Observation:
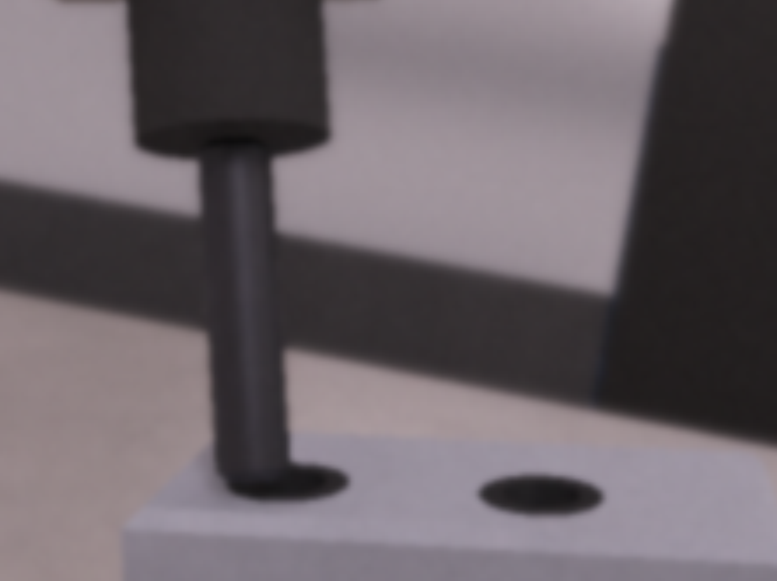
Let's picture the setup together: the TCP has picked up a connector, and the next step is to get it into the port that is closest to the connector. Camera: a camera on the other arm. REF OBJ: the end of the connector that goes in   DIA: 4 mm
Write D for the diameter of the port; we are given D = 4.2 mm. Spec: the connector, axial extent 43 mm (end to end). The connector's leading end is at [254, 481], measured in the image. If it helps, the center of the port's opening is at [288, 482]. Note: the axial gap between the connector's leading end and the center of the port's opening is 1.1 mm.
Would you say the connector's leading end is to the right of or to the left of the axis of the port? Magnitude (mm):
1.8 mm left
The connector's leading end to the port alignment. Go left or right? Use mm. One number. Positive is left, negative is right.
-1.8
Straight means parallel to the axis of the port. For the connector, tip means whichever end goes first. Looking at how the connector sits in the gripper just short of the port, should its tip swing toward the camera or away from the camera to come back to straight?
Its tip should swing 16° away from the camera.
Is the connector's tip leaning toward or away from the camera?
It's leaning toward the camera.
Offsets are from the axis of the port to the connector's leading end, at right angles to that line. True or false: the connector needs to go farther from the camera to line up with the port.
True
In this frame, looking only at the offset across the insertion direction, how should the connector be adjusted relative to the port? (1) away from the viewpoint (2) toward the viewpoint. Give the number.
1
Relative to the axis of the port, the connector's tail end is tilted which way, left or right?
left
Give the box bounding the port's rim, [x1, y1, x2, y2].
[249, 470, 326, 495]
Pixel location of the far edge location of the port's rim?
[287, 470]
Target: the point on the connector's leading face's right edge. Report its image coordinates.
[281, 479]
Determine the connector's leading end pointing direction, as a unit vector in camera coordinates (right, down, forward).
[0.07, 1.00, -0.06]
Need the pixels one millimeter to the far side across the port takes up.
5.8
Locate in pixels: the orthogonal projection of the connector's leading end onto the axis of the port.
[287, 463]
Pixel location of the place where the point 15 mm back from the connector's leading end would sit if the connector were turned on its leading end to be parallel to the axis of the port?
[248, 194]
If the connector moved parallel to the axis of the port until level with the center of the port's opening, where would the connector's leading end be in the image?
[254, 500]
